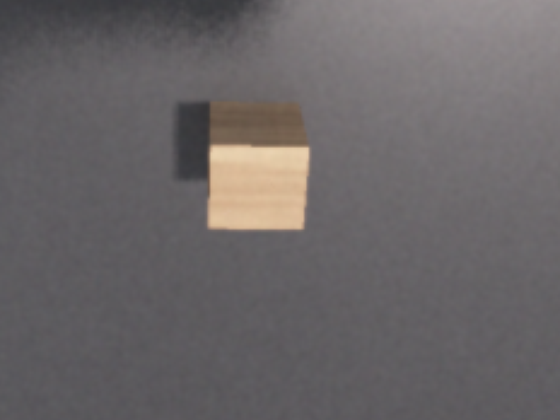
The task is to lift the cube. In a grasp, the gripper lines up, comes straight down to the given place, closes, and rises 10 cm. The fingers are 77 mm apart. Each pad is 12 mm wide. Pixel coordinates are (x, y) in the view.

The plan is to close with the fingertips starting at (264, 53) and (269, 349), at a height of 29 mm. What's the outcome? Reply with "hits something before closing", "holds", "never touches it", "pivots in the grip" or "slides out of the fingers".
never touches it
